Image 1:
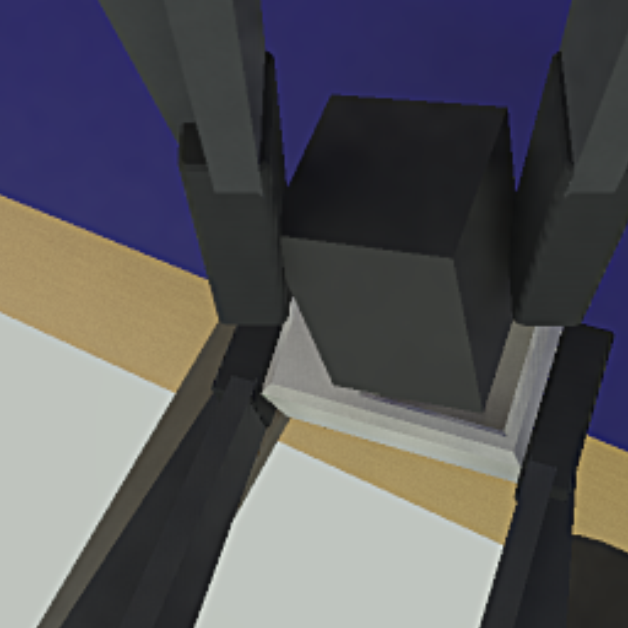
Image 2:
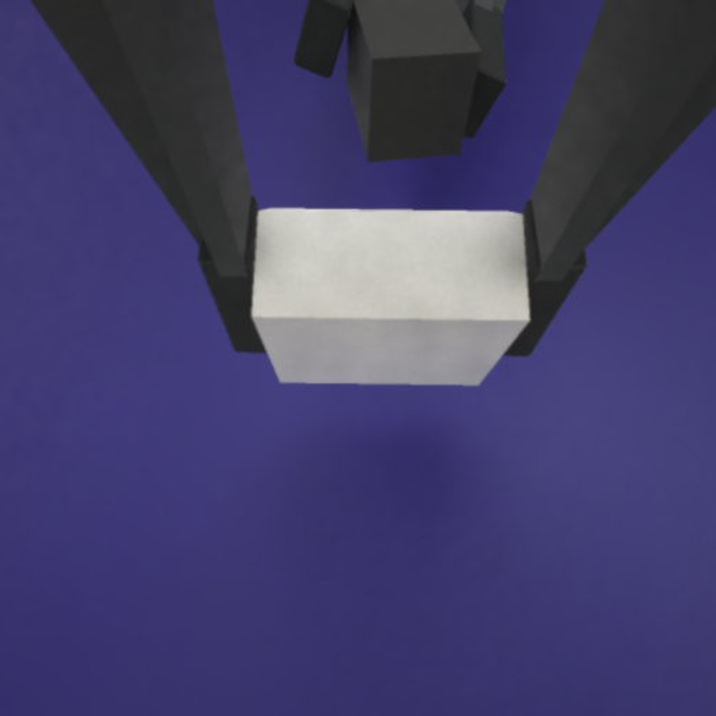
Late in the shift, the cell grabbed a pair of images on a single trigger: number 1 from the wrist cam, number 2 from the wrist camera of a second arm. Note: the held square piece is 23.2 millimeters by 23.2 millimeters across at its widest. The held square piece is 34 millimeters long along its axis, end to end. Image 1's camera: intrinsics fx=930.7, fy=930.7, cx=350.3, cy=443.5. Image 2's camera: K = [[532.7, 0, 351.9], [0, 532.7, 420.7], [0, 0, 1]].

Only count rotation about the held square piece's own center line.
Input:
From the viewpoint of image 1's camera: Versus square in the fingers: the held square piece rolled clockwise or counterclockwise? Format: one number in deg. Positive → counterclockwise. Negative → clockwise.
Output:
-19
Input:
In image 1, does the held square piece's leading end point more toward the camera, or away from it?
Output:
away
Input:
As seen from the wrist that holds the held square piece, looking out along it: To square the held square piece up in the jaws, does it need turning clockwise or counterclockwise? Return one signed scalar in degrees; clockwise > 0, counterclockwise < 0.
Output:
-19
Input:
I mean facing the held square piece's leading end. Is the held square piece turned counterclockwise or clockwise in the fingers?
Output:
counterclockwise
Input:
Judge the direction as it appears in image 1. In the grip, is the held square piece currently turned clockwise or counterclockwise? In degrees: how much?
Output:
clockwise, 19°
